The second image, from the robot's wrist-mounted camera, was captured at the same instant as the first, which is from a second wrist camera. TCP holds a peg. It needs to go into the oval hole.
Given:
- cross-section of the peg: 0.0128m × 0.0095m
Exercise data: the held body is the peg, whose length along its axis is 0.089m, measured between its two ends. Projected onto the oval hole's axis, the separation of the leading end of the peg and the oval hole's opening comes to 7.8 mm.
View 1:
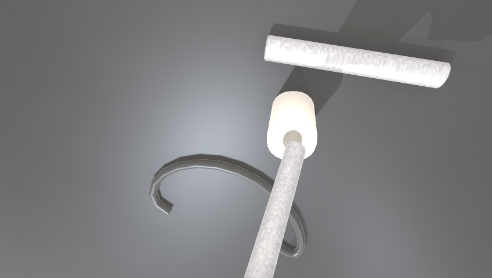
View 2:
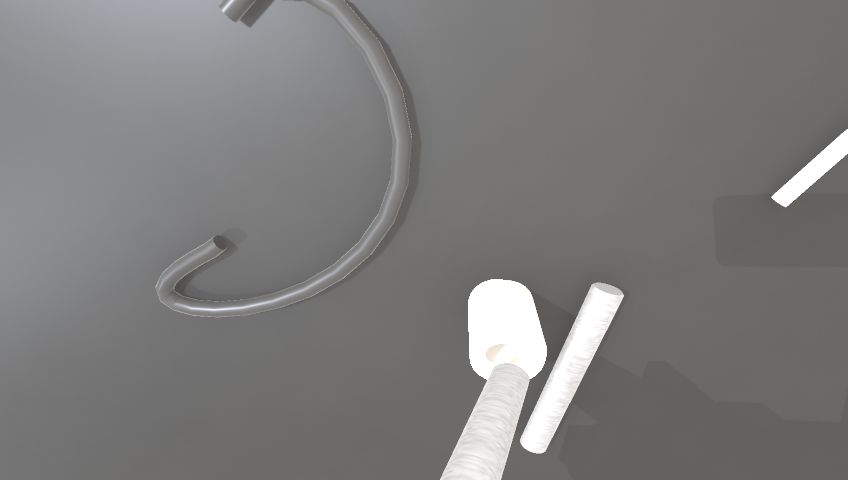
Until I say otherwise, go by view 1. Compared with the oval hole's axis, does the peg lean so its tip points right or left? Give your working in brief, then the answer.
Tip at (296, 148)
50 mm back along its center line: (265, 252)
If it were straight, that would be at (294, 238)
The difference has a component of 30.3 px left
At about 2.89 px/mm, that's 30.3 / 2.89 = 10.5 mm
Its tail end leans asin(10.5 / 50) = 12° that way, so its tip points right
Final answer: Right
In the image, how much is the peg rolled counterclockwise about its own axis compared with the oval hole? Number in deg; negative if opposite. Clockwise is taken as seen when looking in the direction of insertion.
4
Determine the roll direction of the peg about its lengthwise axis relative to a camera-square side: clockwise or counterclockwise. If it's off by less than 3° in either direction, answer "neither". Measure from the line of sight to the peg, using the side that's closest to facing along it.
Counterclockwise
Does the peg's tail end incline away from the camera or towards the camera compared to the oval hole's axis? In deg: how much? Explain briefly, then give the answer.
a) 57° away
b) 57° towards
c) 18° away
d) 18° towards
If it were straight, the peg would be seen about 36° from end-on
It's seen about 54° from end-on
Its tail end leans 54 - 36 = 18° away from the camera, so its tip points towards the camera
Final answer: c
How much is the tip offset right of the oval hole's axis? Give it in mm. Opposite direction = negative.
1.8
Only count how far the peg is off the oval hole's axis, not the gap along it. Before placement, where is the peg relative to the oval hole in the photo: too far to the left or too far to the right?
It's too far to the right.
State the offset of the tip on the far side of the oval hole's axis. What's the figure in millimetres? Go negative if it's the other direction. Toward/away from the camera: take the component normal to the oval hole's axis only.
-1.4
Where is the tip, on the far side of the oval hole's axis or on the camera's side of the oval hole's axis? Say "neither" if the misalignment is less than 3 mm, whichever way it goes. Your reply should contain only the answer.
neither
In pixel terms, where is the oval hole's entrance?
(292, 141)
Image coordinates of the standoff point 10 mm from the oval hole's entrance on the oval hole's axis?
(292, 153)
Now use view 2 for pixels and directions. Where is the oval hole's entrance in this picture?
(504, 356)
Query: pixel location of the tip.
(510, 375)
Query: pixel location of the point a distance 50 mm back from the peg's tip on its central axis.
(472, 474)
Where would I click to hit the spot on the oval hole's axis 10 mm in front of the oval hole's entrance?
(507, 375)
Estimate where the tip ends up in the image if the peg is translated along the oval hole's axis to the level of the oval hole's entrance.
(508, 360)
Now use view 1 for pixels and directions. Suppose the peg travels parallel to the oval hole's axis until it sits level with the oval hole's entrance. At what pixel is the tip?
(296, 139)
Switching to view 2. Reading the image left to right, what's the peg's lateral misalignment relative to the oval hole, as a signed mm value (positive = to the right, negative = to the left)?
+1.0 mm
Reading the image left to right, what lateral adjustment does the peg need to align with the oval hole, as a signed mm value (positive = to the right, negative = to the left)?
-1.0 mm
